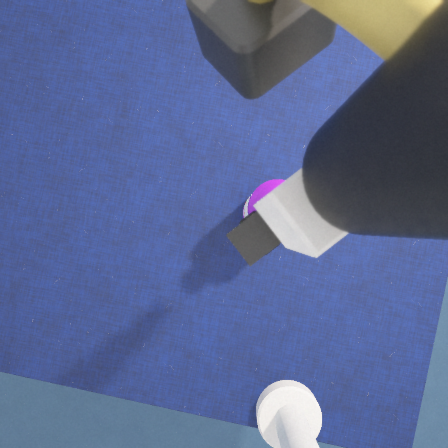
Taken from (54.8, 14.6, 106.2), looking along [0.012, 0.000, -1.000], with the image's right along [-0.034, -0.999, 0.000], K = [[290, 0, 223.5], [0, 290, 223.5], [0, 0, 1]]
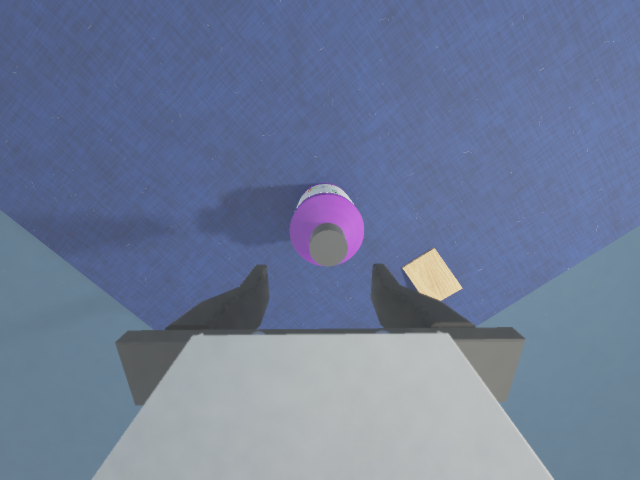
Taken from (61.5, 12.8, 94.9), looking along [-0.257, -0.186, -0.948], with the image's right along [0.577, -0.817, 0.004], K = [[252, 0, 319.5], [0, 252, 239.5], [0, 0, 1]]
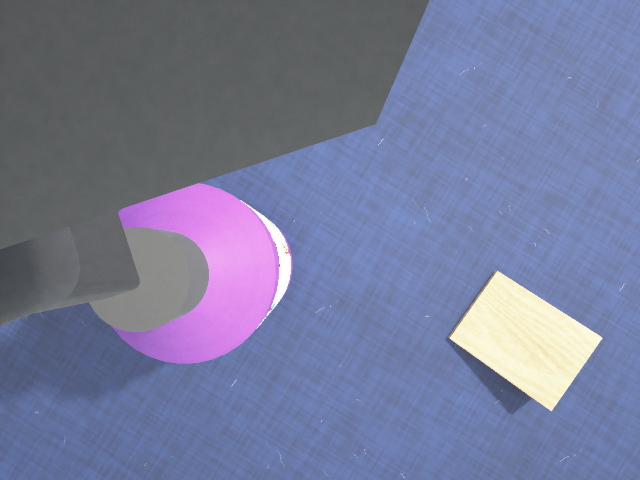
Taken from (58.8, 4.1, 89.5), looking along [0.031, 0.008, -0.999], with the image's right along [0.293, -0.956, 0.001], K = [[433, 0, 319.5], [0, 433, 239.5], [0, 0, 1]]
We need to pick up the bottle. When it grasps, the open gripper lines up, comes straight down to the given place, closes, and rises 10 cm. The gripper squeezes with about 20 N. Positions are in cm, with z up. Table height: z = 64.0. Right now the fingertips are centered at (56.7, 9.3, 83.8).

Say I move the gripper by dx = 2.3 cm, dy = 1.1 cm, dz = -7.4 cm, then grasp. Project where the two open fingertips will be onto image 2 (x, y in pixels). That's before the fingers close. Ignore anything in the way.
(291, 204) and (359, 204)

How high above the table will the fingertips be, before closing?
12.4 cm

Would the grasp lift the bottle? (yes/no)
no

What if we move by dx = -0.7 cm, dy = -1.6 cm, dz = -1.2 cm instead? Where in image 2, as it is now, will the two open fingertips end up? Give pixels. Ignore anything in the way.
(289, 297) and (381, 296)

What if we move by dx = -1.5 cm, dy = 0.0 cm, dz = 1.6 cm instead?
(244, 324) and (357, 323)

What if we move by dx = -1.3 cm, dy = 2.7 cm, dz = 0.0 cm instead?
(206, 274) and (311, 273)
